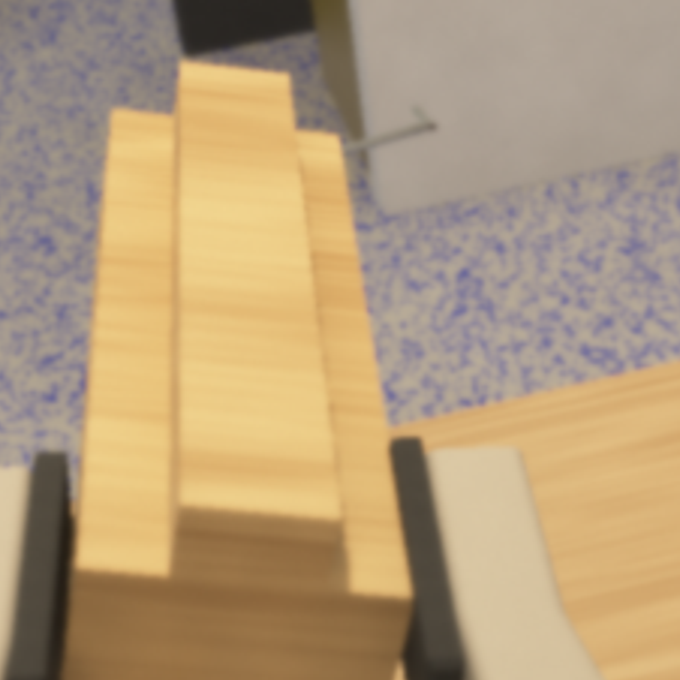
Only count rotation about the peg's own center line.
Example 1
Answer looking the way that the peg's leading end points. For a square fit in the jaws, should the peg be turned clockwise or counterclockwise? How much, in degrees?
9.9° counterclockwise
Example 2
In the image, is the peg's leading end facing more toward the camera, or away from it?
Away
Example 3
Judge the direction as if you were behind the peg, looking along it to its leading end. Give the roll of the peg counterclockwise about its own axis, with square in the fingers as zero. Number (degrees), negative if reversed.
-9.9
